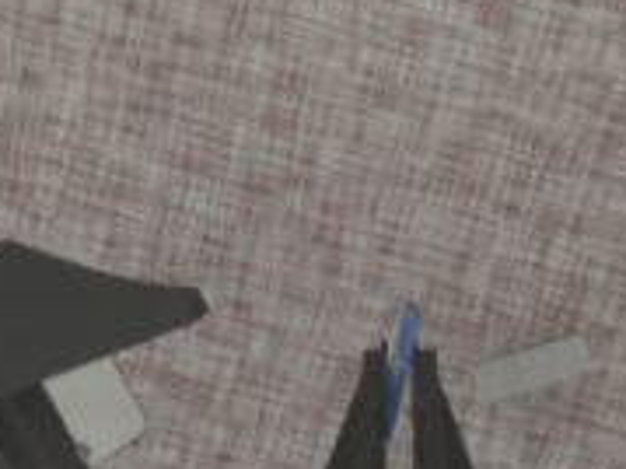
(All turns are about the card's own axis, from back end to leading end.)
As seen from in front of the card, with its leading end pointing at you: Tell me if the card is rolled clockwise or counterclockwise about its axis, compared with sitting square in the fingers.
Counterclockwise
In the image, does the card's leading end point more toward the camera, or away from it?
Away
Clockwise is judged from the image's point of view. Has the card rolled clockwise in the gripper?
Yes
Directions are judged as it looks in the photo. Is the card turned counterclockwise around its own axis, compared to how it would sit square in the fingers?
No
